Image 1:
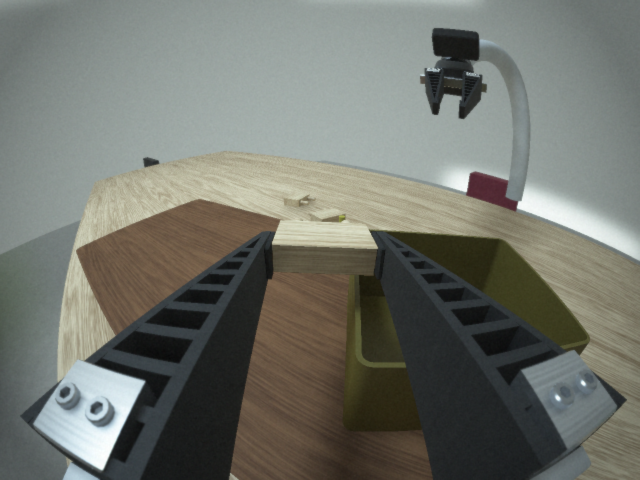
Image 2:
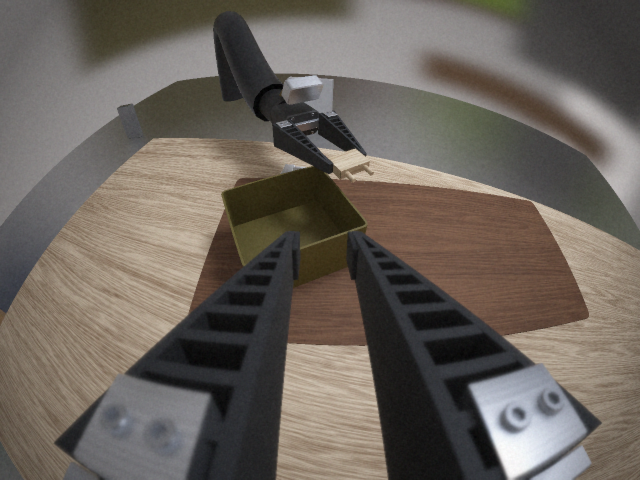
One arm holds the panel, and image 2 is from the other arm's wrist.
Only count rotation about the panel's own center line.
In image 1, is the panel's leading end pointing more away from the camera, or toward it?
away
